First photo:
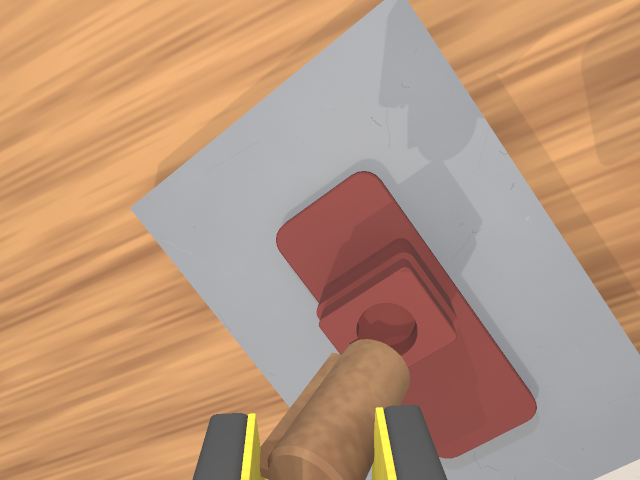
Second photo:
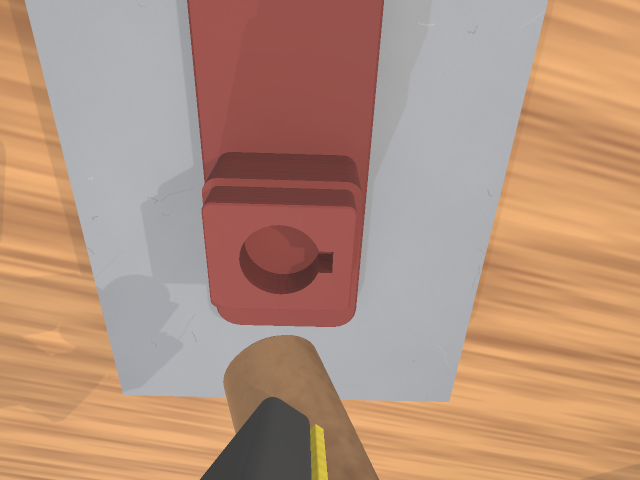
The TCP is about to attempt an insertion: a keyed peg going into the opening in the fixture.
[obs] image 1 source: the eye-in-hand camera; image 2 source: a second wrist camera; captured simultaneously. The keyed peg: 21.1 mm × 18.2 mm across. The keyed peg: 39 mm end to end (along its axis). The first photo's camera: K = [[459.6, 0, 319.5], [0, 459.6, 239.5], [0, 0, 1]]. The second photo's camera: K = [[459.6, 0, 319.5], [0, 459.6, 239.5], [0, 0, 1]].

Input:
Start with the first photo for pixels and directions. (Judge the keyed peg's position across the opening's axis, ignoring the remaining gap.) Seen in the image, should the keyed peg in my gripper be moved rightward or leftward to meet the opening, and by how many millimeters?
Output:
Rightward, 3.0 mm
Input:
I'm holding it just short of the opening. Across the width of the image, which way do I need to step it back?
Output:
To the right.
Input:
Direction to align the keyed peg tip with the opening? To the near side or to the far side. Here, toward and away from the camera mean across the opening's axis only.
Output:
far side
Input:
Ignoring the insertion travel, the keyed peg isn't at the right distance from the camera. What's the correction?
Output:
Move it farther from the camera.
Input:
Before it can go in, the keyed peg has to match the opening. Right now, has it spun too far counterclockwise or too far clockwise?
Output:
clockwise
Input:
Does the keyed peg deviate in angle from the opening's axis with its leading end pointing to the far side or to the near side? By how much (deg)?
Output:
near side, 8 deg
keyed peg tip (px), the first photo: (376, 367)
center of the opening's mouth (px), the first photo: (386, 331)
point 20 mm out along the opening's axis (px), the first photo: (388, 362)
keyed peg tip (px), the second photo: (270, 366)
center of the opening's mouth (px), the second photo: (279, 261)
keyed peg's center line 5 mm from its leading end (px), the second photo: (278, 387)
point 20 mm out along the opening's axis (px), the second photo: (272, 314)
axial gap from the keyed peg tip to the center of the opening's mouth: 29.5 mm
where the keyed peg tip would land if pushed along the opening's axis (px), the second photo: (281, 278)
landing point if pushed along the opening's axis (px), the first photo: (377, 319)
